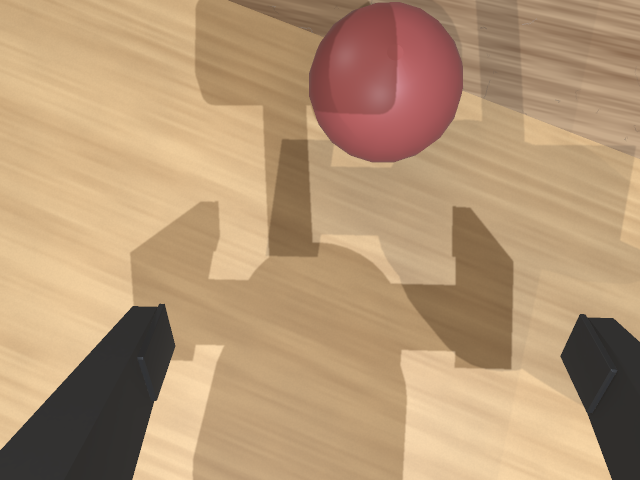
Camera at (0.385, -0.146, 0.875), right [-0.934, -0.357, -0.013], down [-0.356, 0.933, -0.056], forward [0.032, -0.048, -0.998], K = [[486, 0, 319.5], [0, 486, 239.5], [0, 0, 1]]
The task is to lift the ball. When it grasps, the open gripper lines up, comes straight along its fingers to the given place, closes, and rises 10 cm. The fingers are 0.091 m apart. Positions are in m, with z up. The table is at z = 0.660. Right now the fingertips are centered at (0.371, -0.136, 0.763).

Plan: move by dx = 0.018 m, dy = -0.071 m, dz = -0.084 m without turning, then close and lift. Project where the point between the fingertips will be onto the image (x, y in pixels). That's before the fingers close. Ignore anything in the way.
(369, 125)

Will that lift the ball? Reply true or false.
true

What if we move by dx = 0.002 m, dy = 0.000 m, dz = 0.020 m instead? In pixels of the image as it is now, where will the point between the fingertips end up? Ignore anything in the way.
(368, 340)

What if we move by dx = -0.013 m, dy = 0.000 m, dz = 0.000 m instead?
(420, 350)

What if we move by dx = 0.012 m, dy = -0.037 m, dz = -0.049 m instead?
(362, 194)
